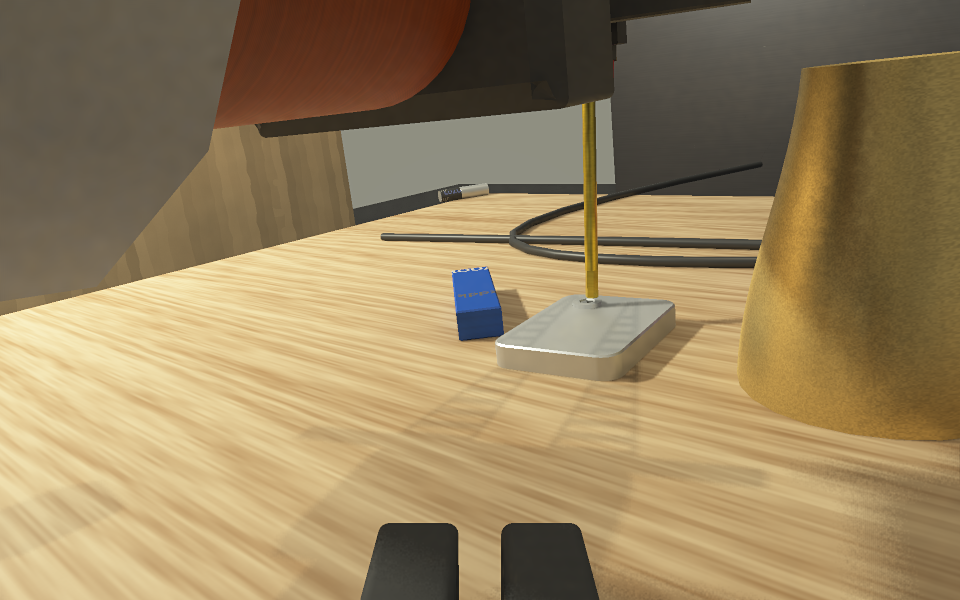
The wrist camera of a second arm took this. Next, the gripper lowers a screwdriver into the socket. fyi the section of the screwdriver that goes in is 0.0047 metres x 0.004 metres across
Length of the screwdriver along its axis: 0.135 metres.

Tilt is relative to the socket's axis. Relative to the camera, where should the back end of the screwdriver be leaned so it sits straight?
Toward the camera
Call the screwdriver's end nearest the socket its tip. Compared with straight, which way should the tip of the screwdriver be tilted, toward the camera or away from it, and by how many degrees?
Away from the camera, 7°
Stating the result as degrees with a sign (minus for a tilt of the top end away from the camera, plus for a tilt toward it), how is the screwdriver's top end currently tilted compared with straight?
-7°
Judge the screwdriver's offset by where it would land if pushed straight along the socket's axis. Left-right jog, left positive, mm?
2 mm
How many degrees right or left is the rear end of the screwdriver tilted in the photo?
3° right.
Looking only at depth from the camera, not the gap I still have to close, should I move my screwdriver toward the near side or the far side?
Toward the far side.
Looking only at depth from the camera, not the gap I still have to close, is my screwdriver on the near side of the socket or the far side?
It's on the near side.
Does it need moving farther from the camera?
Yes.
